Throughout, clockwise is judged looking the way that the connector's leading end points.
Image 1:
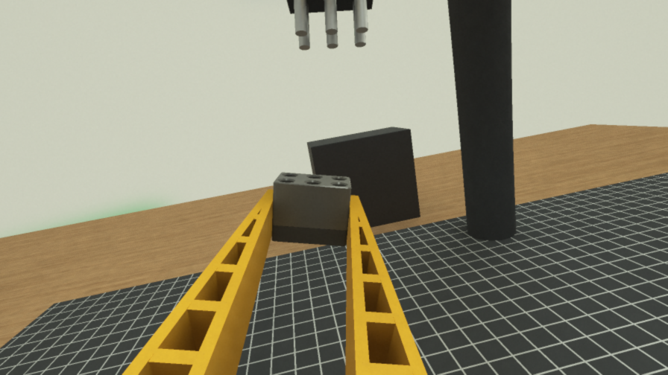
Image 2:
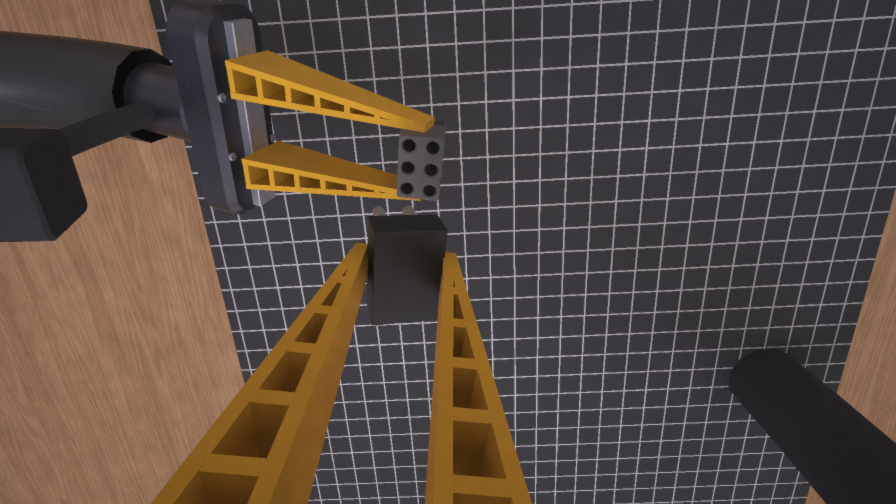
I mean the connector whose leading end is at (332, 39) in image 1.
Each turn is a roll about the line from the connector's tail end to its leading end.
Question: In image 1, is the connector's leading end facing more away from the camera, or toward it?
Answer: Toward
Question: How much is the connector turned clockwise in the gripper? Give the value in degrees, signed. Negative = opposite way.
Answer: -1
